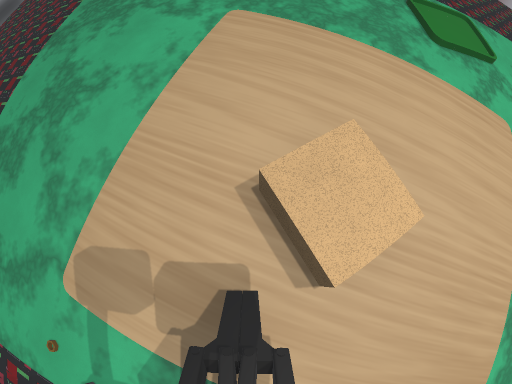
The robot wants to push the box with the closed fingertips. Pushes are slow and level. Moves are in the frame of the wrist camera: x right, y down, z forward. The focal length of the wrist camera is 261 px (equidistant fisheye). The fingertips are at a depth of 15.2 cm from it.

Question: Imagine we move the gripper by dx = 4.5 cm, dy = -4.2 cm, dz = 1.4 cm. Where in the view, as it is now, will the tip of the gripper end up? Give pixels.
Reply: (311, 229)

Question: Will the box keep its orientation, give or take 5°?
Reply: Yes
